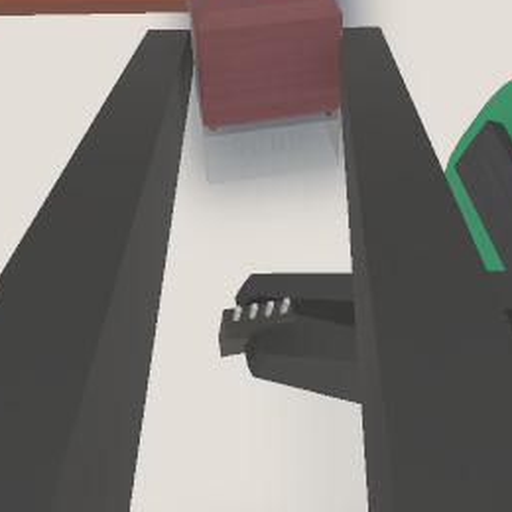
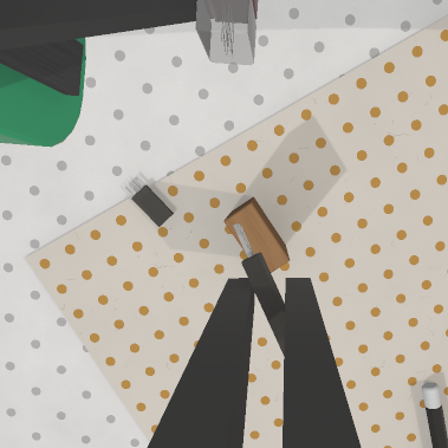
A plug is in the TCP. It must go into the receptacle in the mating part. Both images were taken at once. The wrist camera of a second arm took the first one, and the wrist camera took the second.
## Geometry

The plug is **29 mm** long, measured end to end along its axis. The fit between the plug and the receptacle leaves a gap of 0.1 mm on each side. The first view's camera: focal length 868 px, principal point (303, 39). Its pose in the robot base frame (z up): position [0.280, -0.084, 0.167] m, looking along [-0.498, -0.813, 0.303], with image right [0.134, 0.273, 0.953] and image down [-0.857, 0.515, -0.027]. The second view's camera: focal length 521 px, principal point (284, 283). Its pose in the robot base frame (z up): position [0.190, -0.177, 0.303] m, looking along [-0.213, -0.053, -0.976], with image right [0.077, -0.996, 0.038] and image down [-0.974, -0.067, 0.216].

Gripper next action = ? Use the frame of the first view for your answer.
Swing the plug's back end 5.4° right and 27.7° closer to the camera, pivoting on its tip. Shift the plug 1.5 mm right and 3.8 mm closer to the camera. Then slide it straight in.
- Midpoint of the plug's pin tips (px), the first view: (262, 304)
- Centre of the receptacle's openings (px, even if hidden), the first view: (268, 154)
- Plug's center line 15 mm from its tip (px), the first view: (255, 325)
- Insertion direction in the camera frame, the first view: [0.00, -0.84, -0.54]
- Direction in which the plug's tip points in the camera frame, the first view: [0.12, -0.50, -0.86]
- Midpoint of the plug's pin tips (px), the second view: (237, 224)
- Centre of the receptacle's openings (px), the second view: (226, 49)
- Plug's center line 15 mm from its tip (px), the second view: (268, 293)
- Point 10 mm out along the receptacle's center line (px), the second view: (223, 103)
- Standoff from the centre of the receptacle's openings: 33.0 mm
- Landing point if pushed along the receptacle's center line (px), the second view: (248, 52)
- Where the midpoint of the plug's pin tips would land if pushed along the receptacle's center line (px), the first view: (256, 136)
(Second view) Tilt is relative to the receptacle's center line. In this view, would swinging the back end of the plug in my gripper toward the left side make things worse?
No
